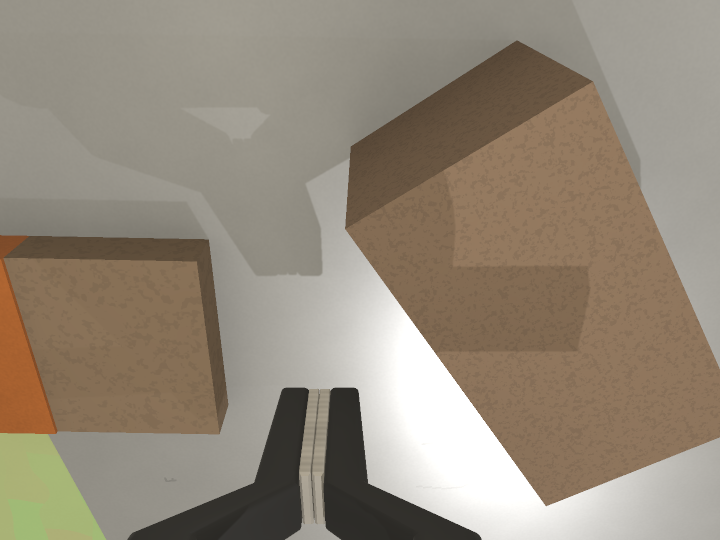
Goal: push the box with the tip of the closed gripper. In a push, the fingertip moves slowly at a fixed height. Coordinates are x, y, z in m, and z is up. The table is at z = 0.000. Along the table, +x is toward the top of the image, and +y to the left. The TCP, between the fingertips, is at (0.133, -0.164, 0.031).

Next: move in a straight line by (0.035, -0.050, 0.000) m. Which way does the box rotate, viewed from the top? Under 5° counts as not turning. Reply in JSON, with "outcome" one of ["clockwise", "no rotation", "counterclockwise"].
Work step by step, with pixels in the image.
The push goes from (321, 412) to (567, 279).
In the image, it goes mostly right.
The center of mass is at (531, 275). Projected to the push's height, it's at (541, 294).
The push's line passes through the center of mass.
Pushing right, through the center of mass, slides it with almost no turn.
Answer: {"outcome": "no rotation"}
